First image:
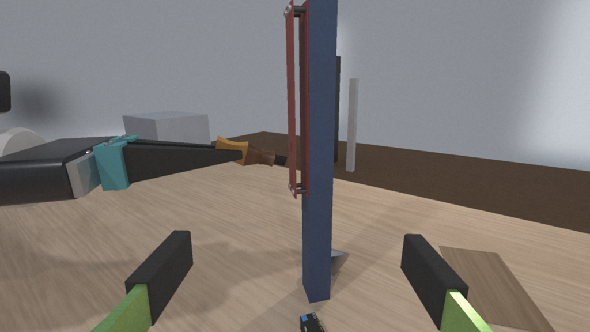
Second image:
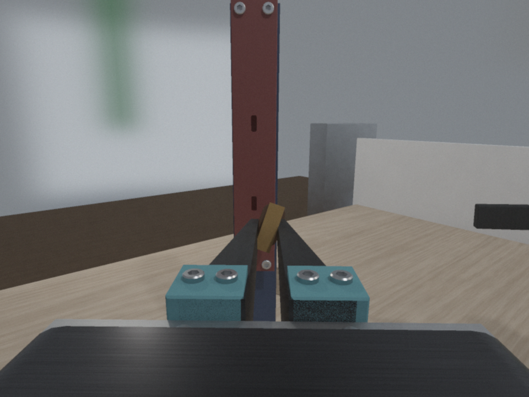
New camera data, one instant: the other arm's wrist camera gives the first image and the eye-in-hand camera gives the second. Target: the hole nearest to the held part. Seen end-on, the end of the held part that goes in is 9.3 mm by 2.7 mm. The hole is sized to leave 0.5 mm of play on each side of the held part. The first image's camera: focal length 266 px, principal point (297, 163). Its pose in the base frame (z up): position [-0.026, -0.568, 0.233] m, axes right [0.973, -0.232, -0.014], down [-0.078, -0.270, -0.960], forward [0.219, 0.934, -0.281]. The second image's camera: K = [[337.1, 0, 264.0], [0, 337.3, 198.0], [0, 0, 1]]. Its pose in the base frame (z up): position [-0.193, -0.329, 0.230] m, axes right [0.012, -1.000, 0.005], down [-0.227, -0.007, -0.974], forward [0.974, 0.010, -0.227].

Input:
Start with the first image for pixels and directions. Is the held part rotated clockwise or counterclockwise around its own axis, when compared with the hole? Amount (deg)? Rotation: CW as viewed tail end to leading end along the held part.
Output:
18° clockwise
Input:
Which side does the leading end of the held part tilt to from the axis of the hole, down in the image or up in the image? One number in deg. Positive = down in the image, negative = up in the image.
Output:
15
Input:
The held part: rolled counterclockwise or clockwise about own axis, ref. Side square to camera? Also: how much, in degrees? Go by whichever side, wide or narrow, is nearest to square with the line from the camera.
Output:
Hard to tell from this view: somewhere between 37° clockwise and 10° counterclockwise. A closer look or another angle would help.
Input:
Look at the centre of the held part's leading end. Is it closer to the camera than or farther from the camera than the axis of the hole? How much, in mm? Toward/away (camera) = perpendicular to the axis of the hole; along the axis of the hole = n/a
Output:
7.7 mm closer
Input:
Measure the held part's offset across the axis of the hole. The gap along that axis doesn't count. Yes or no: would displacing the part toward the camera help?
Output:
No
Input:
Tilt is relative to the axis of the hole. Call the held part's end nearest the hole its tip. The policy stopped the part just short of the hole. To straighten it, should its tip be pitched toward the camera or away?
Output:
Its tip should be pitched toward the camera.
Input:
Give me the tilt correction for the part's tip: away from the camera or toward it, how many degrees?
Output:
Toward the camera, 3°
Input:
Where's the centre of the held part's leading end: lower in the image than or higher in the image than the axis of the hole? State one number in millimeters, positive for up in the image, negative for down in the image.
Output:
-13.0
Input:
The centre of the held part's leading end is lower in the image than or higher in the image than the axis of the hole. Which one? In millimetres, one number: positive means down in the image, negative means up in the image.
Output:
13.0
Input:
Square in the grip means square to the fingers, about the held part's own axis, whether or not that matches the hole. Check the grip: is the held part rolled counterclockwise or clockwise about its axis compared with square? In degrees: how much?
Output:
18° clockwise
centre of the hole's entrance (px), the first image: (291, 147)
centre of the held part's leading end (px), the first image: (285, 161)
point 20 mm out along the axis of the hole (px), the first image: (270, 148)
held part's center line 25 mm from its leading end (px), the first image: (259, 156)
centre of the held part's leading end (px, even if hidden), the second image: (269, 222)
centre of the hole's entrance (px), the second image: (254, 203)
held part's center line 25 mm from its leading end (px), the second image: (269, 224)
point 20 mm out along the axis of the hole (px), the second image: (252, 211)
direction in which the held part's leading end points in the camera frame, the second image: [0.02, 0.03, 1.00]
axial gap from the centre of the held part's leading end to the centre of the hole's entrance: 7.6 mm
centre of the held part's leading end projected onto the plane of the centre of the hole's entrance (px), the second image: (269, 219)
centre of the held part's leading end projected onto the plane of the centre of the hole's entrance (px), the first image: (293, 160)
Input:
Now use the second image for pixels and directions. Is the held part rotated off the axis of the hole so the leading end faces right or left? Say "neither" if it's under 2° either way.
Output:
neither
